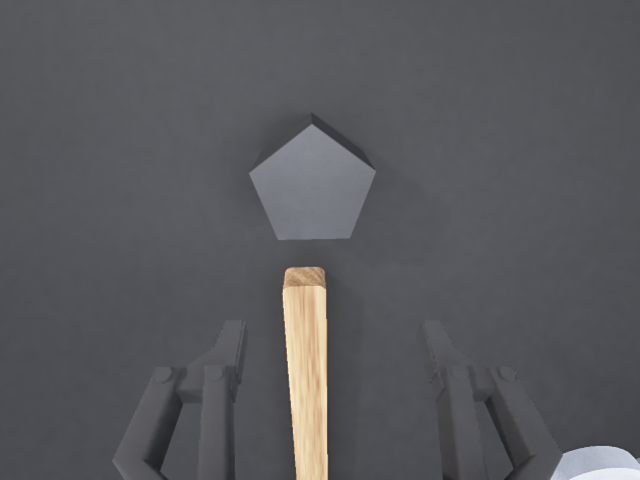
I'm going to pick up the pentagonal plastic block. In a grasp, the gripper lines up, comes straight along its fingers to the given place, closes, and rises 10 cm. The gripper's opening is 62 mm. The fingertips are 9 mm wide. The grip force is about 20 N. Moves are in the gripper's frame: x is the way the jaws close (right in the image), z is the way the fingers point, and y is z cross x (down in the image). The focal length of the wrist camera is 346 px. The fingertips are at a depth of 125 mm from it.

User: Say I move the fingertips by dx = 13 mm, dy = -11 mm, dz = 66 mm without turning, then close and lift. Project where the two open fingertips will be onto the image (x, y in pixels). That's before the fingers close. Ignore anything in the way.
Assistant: [291, 197] and [418, 199]

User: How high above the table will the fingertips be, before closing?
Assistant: 10 mm

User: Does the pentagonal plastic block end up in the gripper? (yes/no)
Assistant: no
